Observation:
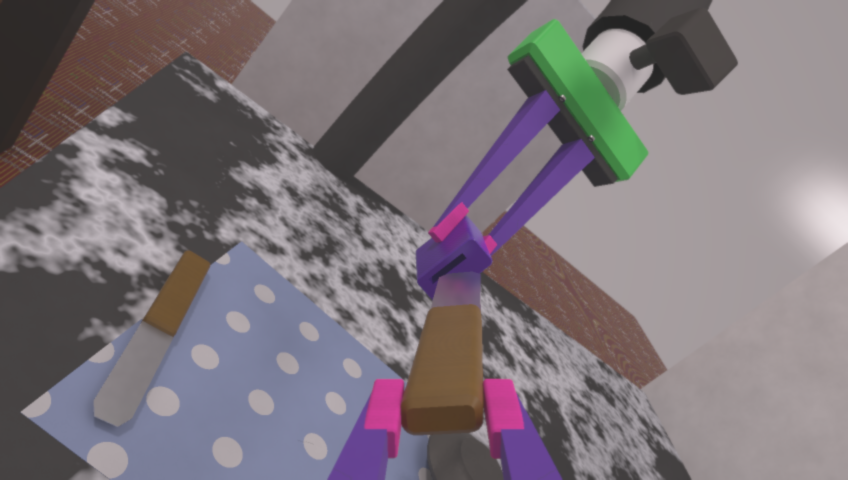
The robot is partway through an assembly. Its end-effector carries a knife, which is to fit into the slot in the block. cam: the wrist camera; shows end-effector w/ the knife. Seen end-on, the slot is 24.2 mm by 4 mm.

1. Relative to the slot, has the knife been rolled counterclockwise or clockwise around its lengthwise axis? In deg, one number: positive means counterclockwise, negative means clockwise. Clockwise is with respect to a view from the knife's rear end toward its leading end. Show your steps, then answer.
Across its leading end, its midline runs from (448, 274) to (472, 272)
Matched to the slot, that would run from (450, 280) to (469, 265)
So it's rolled about 33° clockwise
Answer: -33

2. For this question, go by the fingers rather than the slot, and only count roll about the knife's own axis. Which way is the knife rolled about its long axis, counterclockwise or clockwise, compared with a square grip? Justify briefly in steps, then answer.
Across its leading end, its midline runs from (448, 274) to (472, 272)
Square in the fingers, that would run from (448, 272) to (472, 273)
So it's rolled about 6° counterclockwise
Answer: Counterclockwise

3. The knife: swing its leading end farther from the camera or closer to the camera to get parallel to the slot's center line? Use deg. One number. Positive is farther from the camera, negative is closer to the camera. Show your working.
If it were straight, the knife would be seen about 24° from end-on
It's seen about 14° from end-on
Its rear end leans 24 - 14 = 10° closer to the camera, so its leading end points farther from the camera
Answer: -10

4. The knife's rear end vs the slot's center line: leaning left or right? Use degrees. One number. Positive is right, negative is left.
-5

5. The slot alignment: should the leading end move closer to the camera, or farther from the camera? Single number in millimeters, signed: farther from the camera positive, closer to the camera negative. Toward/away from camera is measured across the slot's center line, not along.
0.6

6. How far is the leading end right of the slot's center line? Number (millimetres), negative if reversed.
6.3

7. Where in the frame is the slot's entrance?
(447, 268)

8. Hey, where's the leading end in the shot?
(460, 273)

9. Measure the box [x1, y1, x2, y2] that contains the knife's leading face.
[448, 271, 472, 274]

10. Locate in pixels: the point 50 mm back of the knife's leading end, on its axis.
(456, 299)

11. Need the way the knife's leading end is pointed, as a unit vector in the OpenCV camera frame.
[0.10, -0.18, 0.98]

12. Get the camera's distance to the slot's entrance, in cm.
30.7 cm

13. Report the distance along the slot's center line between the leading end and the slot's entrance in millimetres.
10.8 mm

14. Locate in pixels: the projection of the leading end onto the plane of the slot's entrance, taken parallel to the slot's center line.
(458, 265)

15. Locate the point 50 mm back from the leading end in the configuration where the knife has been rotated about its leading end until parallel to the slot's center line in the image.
(470, 316)

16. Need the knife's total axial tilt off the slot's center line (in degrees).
12 degrees
